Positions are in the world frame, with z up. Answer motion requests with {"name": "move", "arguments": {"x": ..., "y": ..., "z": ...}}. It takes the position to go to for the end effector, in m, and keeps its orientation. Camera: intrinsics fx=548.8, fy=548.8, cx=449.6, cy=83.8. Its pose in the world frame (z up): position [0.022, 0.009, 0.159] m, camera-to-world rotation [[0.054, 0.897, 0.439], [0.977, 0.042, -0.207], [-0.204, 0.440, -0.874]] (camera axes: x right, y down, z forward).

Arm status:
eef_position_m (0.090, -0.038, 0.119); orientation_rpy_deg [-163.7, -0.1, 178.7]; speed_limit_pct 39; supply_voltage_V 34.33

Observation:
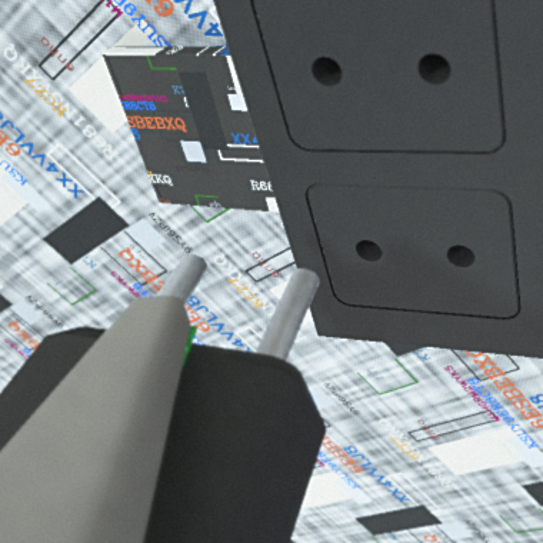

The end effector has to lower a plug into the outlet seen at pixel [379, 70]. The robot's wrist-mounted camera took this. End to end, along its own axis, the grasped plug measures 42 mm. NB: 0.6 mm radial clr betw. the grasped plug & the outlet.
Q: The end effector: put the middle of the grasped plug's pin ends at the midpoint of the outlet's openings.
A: {"name": "move", "arguments": {"x": 0.065, "y": -0.021, "z": 0.097}}
